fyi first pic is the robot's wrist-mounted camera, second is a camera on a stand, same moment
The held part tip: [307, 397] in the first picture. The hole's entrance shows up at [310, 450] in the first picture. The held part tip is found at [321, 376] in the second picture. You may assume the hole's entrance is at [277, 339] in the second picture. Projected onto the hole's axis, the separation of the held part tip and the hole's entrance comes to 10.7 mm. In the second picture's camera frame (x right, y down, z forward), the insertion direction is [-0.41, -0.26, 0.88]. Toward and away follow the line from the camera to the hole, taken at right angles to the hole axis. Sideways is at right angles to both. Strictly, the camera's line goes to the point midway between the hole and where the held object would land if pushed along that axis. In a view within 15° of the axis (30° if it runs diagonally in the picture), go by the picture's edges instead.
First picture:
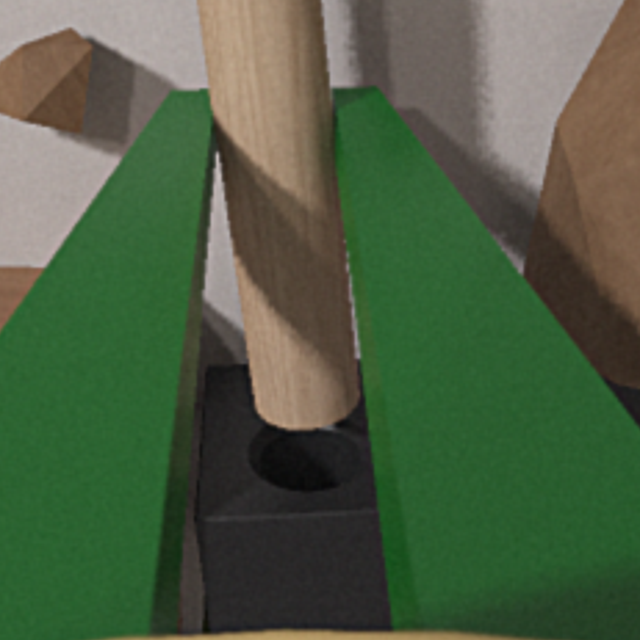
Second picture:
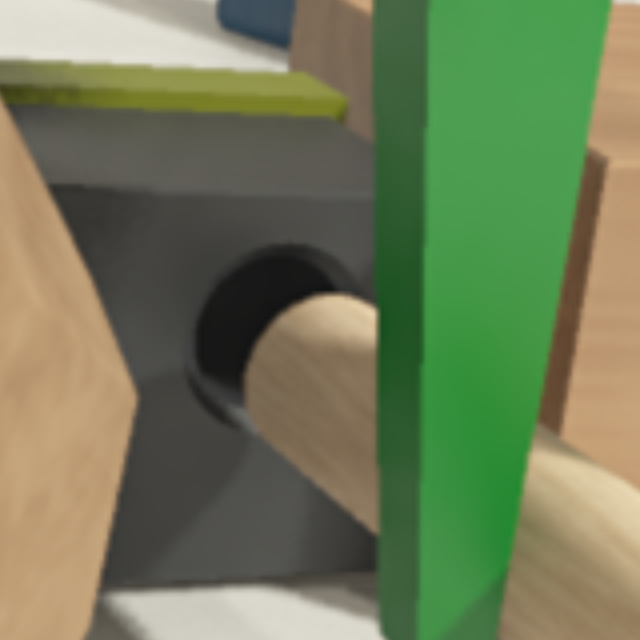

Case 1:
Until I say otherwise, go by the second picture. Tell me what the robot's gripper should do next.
Tilt the held part's rear end 3° toward the viewer, pivoting on its tip. Then slide it straight in.
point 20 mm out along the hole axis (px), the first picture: [304, 346]
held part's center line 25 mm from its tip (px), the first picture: [289, 254]
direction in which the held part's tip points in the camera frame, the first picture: [0.10, 0.93, 0.36]
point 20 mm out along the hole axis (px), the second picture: [362, 412]
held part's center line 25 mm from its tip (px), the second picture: [454, 477]
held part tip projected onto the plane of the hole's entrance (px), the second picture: [276, 338]
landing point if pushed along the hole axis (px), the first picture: [310, 451]
